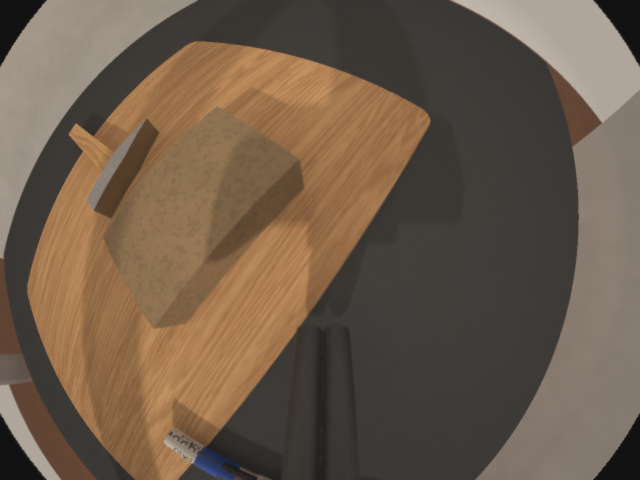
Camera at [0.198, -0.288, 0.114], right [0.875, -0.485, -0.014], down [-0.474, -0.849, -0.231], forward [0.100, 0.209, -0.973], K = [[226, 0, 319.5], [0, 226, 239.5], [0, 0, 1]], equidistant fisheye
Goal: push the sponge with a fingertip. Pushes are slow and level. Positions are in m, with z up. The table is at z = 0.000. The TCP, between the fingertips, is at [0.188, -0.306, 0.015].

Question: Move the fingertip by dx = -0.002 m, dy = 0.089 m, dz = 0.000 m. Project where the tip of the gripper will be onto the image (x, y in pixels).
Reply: [237, 178]

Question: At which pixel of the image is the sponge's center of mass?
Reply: [192, 211]

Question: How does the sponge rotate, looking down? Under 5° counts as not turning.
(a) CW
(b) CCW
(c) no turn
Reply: b

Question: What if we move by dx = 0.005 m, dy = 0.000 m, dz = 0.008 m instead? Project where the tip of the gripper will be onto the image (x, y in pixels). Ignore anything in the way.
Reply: [333, 336]
